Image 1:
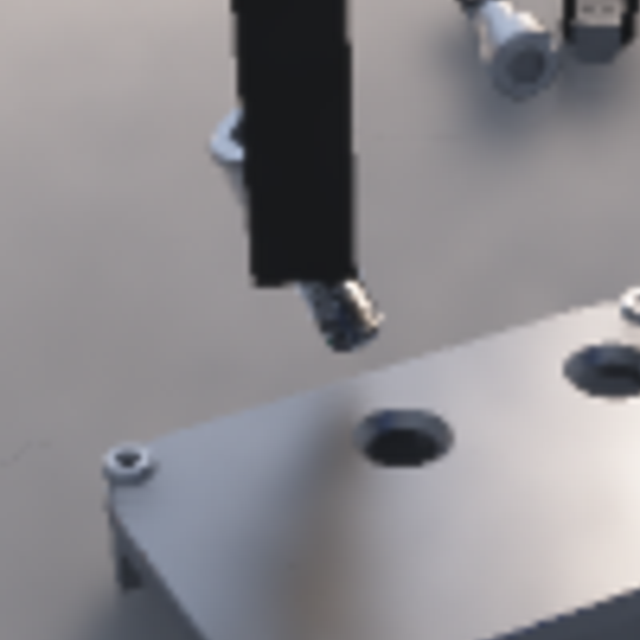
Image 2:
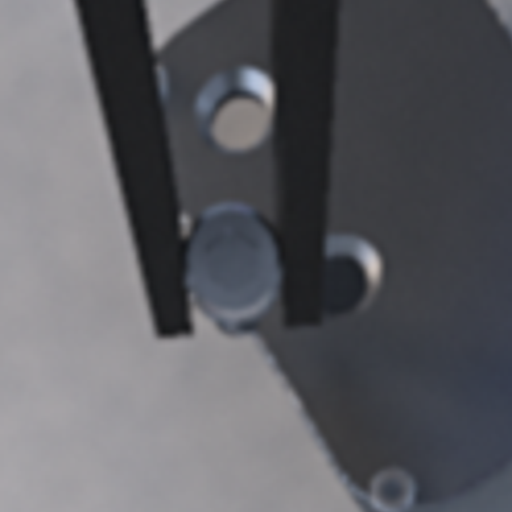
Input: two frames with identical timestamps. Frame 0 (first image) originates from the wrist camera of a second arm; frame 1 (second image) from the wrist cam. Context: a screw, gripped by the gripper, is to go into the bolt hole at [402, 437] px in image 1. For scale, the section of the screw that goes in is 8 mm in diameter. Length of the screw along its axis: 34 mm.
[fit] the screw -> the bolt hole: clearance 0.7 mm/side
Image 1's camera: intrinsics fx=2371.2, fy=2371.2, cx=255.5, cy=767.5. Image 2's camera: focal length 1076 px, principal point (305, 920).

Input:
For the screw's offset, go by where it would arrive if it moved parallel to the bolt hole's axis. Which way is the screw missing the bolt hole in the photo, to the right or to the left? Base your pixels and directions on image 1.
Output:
It's missing it to the left.
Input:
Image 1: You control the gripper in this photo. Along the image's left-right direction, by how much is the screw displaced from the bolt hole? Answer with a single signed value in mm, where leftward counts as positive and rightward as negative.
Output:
+6.1 mm
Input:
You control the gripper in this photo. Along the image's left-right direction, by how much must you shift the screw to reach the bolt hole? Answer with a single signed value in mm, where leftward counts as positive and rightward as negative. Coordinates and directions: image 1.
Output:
-6.1 mm
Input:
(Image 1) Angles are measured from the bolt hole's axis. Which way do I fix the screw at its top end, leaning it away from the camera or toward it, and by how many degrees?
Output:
Away from the camera, 9°
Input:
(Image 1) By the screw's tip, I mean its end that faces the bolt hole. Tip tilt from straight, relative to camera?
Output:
9° away from the camera.
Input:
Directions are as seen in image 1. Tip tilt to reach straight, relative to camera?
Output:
9° toward the camera.
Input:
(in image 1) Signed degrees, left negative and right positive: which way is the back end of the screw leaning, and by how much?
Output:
-20°
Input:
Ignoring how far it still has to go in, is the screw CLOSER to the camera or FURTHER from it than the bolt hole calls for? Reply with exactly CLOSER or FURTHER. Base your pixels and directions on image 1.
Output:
FURTHER
